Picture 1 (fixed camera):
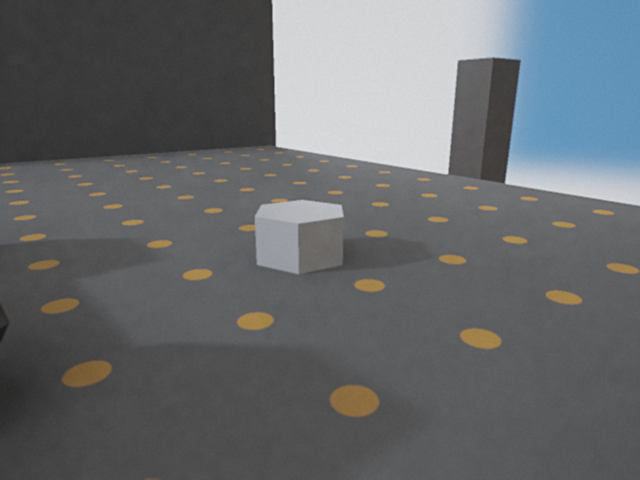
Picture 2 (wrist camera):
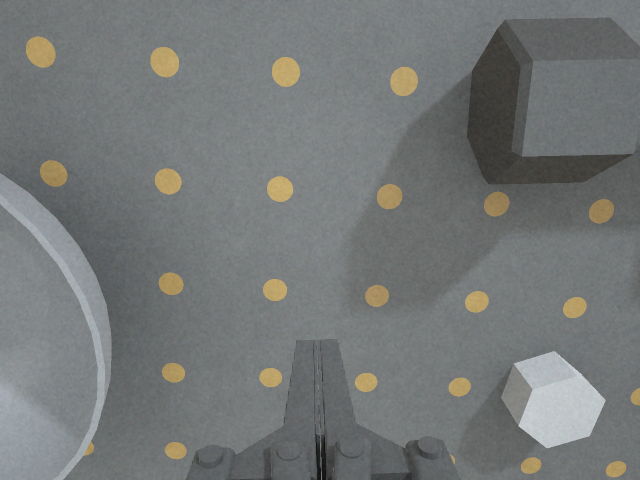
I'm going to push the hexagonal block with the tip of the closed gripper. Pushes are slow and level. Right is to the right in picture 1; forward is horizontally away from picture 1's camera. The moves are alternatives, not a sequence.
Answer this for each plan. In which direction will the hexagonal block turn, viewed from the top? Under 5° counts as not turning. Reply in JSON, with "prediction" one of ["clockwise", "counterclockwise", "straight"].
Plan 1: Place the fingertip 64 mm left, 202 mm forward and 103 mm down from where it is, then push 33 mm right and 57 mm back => {"prediction": "counterclockwise"}
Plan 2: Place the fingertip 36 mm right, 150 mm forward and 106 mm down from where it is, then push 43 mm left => {"prediction": "clockwise"}
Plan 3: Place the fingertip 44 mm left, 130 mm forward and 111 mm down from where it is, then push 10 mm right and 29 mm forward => {"prediction": "clockwise"}
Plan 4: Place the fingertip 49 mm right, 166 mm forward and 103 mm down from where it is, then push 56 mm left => {"prediction": "straight"}
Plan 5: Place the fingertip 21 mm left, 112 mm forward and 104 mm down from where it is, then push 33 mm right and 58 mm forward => {"prediction": "counterclockwise"}
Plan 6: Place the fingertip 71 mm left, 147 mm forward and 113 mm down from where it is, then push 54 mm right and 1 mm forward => {"prediction": "counterclockwise"}
